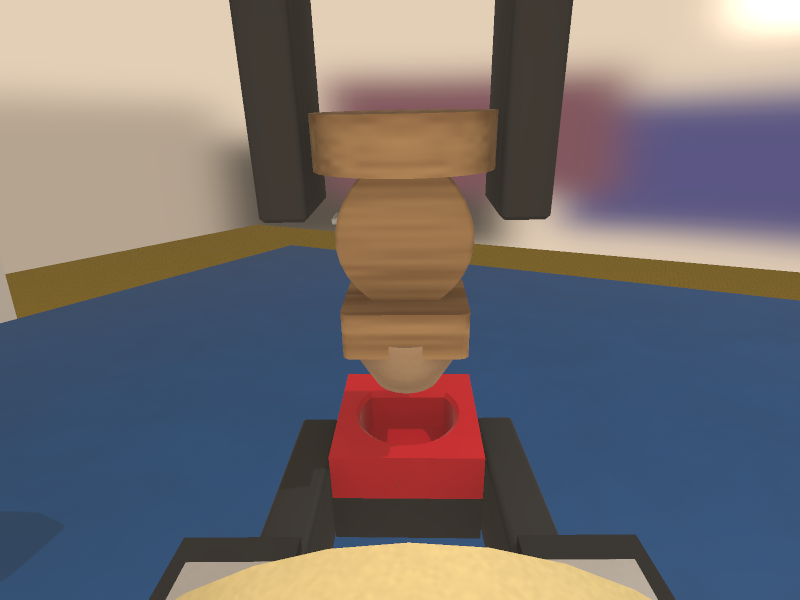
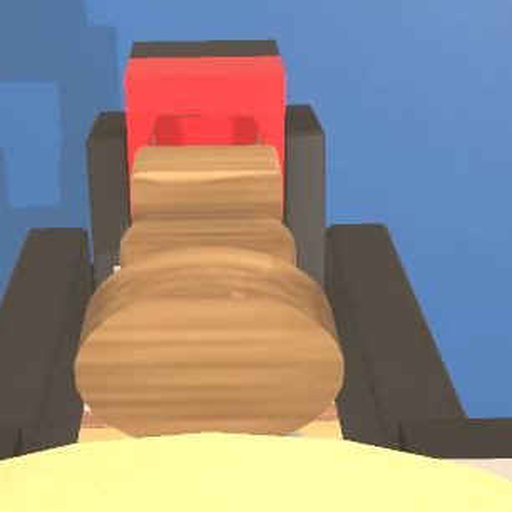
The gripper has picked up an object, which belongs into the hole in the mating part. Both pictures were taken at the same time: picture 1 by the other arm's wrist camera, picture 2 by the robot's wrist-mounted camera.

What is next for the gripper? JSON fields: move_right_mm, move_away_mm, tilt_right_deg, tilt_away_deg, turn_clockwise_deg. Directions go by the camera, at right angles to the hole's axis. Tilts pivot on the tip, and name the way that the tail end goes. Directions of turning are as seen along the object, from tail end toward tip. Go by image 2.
{"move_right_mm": 0.0, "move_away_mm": 0.0, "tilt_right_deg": 0, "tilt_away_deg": 0, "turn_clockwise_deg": 0}
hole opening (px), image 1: [407, 410]
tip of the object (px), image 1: [407, 375]
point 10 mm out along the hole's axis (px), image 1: [407, 375]
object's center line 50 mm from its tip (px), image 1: [403, 154]
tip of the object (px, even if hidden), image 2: [206, 170]
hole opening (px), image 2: [206, 148]
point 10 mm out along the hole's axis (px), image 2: [206, 170]
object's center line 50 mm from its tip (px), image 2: [208, 335]
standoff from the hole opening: 0.010 m
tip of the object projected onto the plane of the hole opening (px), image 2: [206, 148]
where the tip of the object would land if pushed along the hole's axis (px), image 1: [407, 410]
